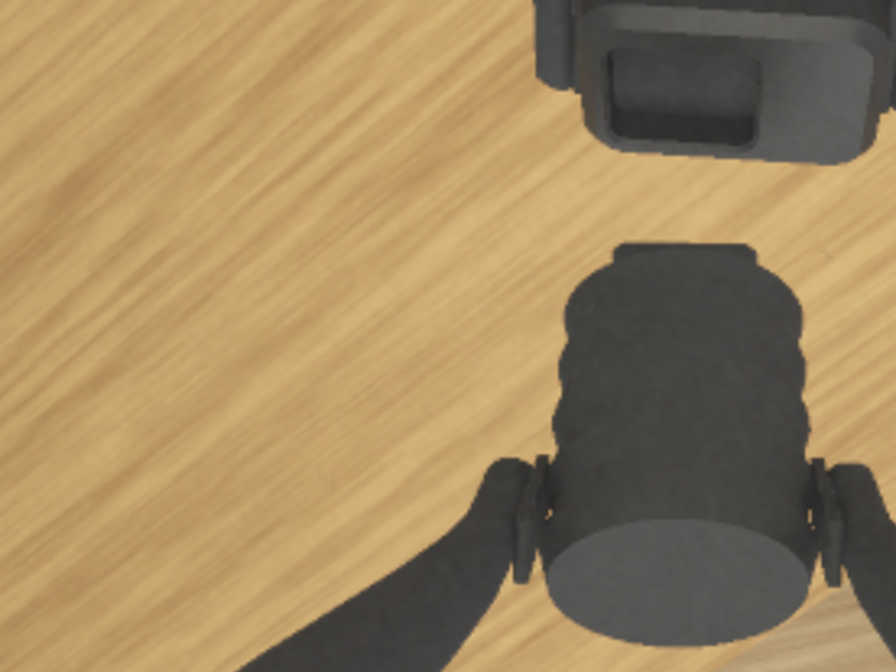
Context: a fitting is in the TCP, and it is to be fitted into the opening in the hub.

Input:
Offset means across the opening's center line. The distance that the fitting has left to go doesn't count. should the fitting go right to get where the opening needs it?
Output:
no
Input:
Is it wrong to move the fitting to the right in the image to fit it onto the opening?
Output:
Yes
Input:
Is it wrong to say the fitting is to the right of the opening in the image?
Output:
No
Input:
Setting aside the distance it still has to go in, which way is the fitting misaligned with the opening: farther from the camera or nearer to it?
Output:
Farther
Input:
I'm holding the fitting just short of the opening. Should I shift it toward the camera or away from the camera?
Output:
I should shift it toward the camera.
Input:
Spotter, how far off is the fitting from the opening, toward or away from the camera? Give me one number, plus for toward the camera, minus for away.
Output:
-11.0 mm
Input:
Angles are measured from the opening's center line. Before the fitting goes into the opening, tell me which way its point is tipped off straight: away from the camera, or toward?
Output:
Away
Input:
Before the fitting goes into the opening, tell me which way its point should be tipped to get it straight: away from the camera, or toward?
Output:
Toward
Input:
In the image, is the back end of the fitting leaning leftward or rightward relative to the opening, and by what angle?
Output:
Rightward, 3°
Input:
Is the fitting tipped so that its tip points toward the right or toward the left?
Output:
Its tip points toward the left.
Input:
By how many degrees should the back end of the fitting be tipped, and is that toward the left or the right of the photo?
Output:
3°, toward the left.
